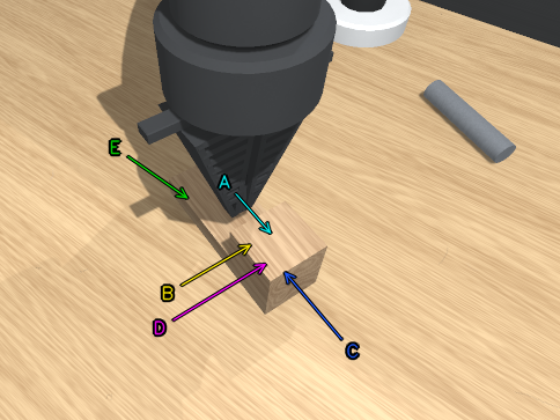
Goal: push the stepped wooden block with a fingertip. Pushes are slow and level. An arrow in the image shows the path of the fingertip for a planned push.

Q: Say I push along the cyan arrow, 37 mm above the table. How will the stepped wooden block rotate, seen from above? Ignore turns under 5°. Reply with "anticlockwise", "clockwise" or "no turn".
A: no turn
